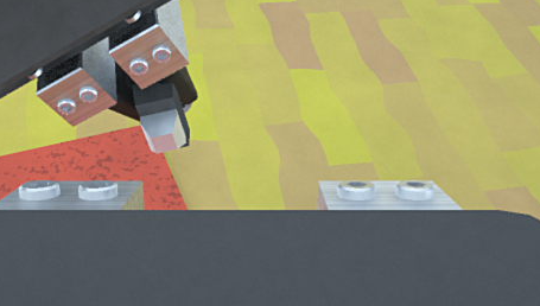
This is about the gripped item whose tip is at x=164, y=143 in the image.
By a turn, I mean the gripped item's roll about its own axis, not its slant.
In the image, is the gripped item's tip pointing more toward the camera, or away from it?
toward

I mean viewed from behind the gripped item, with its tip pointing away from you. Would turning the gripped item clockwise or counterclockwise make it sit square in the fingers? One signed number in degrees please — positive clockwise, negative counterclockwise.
18
